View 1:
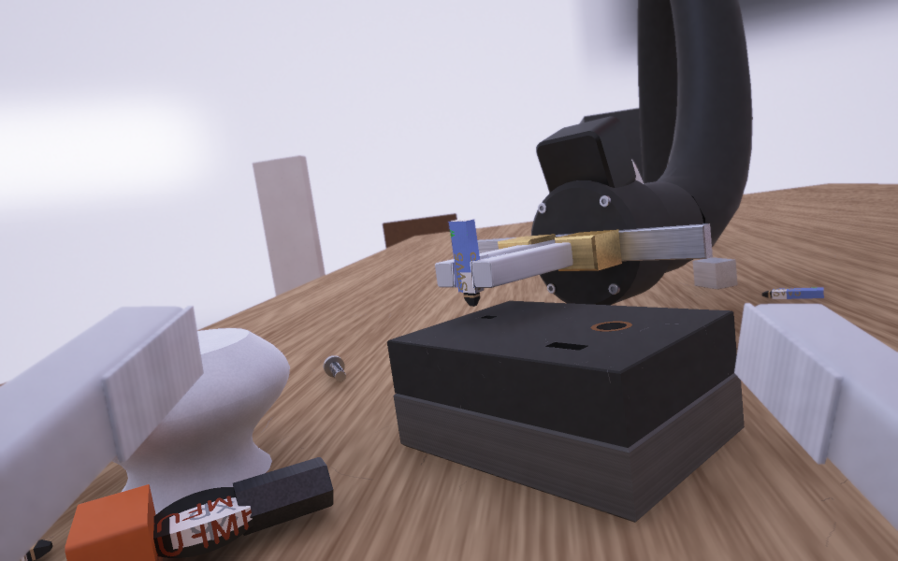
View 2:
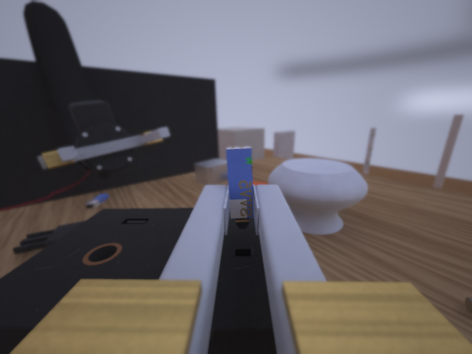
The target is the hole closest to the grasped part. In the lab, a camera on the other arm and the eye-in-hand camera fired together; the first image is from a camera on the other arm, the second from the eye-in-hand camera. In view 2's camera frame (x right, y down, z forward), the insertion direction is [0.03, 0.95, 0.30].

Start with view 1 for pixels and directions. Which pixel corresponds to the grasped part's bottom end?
(473, 305)
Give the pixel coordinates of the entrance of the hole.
(488, 317)
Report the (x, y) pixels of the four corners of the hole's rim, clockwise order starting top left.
(479, 318), (486, 315), (497, 316), (490, 318)
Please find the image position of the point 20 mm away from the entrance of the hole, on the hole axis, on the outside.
(482, 267)
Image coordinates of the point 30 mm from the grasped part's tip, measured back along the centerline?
(462, 228)
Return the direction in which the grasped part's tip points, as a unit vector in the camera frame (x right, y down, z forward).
[0.14, 0.97, 0.18]
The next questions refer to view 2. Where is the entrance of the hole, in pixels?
(242, 252)
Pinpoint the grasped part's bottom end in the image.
(242, 227)
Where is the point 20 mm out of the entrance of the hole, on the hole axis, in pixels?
(242, 205)
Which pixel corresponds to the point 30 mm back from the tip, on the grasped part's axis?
(239, 155)
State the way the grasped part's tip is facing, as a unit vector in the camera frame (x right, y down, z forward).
[0.05, 0.96, 0.27]
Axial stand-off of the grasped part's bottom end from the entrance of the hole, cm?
0.62 cm
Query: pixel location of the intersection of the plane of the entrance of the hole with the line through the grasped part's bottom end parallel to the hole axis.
(242, 240)
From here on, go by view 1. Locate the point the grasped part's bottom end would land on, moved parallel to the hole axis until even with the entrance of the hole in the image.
(475, 321)
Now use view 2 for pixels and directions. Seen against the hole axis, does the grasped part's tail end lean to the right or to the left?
Left
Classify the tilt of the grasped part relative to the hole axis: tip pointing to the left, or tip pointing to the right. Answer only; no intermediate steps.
Right
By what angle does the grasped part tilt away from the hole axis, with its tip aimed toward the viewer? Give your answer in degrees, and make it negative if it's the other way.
2.0
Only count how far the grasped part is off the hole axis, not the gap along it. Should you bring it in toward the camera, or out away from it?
In toward the camera
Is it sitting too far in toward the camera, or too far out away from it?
Too far out away from it
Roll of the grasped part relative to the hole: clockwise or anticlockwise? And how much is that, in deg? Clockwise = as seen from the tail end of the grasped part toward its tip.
0.0°
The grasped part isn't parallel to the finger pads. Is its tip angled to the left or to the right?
Right
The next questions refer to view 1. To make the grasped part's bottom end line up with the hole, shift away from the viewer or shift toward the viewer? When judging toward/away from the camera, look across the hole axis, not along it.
Away
